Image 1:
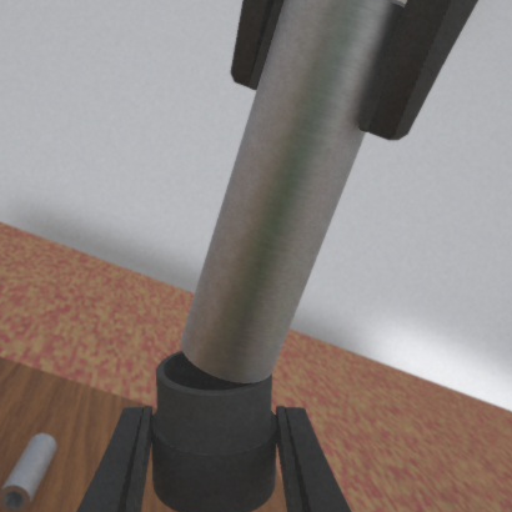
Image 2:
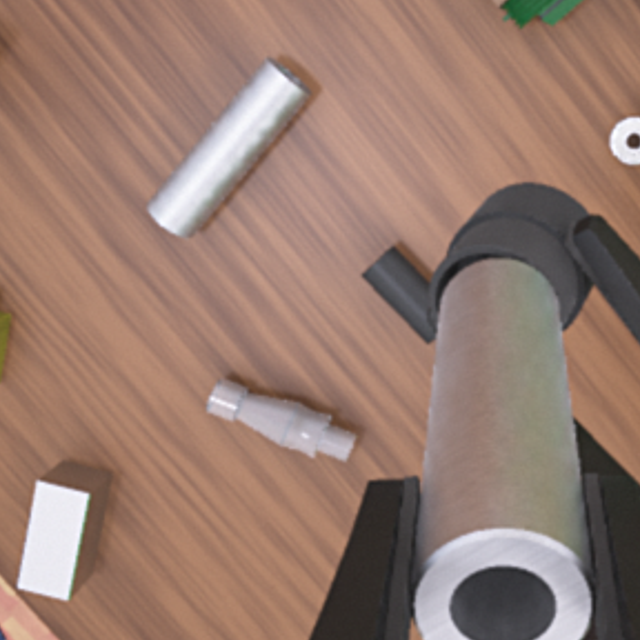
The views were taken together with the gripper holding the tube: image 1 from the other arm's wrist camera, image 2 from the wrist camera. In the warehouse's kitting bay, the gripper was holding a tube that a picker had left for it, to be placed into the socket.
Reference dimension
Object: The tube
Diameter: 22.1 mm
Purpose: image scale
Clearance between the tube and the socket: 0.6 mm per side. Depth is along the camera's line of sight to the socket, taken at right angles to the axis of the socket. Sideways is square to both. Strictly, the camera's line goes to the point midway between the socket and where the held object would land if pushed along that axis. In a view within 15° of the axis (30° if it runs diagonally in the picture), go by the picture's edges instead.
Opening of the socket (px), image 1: (214, 367)
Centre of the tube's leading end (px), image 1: (227, 352)
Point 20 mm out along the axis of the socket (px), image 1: (214, 283)
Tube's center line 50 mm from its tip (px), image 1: (300, 140)
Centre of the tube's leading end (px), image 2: (499, 312)
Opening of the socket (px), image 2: (492, 309)
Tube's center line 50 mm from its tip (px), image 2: (501, 472)
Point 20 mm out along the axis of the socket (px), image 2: (456, 362)
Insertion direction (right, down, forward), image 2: [0.30, -0.42, 0.86]
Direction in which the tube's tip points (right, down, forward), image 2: [-0.02, -0.41, 0.91]
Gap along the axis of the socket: 3.6 mm
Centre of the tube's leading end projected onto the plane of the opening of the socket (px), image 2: (505, 303)
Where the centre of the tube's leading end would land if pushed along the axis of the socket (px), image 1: (227, 367)
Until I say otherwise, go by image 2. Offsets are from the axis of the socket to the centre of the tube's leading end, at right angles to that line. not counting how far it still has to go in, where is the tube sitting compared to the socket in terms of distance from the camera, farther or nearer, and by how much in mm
nearer, 2.6 mm
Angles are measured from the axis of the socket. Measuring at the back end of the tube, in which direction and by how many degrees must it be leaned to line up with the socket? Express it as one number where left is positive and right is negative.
+15°
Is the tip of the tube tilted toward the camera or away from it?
away
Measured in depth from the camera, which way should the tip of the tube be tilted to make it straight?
Toward the camera
